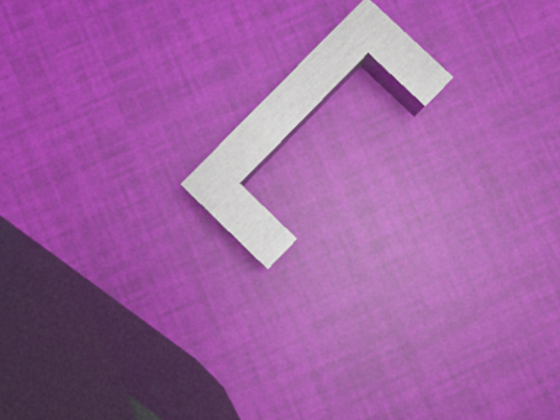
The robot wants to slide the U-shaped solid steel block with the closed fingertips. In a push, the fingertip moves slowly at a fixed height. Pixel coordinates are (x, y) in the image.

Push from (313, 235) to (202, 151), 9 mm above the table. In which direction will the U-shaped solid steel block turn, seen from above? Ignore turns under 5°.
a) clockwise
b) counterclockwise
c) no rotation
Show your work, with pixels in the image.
In the image, it goes mostly left.
The center of mass is at (303, 123).
The push's line passes below the center of mass.
Pushing left, below the center of mass, turns it clockwise.
Answer: a
